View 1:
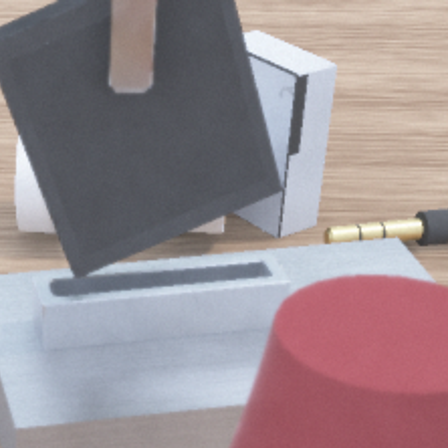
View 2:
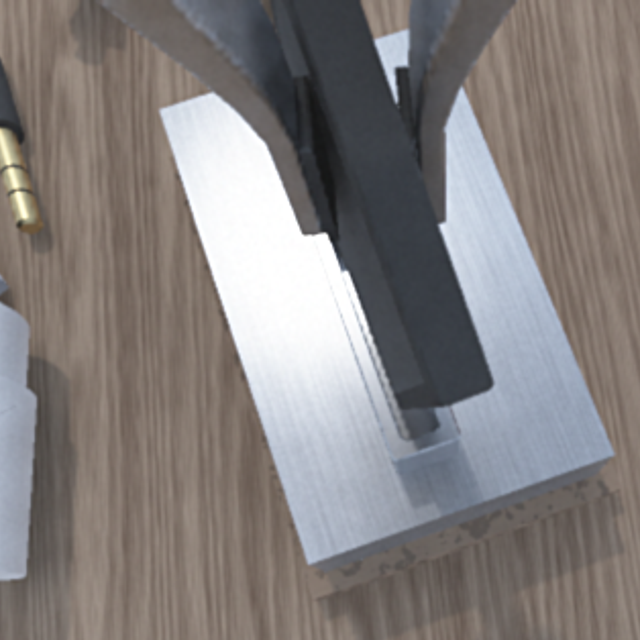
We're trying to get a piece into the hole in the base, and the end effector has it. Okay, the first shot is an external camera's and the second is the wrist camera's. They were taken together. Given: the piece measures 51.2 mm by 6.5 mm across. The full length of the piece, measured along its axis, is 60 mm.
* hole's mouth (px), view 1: (161, 277)
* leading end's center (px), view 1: (175, 229)
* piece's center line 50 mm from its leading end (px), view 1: (112, 33)
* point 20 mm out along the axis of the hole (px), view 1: (165, 199)
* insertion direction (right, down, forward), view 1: [0.02, 0.80, 0.60]
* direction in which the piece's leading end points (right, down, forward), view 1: [0.34, 0.70, 0.63]
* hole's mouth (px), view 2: (378, 316)
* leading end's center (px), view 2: (366, 274)
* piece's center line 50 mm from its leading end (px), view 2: (376, 185)
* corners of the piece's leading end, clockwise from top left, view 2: (296, 139), (330, 128), (431, 399), (399, 411)
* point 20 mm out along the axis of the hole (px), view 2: (366, 264)
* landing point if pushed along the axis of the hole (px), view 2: (373, 304)
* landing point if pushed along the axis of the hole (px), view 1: (172, 276)
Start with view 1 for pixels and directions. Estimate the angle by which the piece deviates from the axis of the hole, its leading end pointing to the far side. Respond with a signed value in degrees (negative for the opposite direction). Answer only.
+7.6
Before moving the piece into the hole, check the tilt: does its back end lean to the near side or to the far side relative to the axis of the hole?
near side
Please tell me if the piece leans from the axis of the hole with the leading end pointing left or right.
right
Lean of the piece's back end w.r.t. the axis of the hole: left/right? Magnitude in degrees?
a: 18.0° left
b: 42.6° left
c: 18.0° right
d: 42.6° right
a
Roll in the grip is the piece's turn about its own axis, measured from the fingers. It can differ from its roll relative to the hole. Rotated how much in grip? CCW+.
+15.0°
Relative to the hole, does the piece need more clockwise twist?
Yes.
